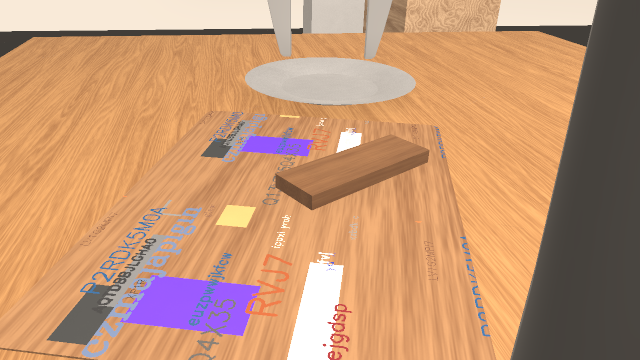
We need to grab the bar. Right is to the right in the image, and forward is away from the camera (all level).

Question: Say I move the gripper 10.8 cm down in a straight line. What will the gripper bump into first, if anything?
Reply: The bar
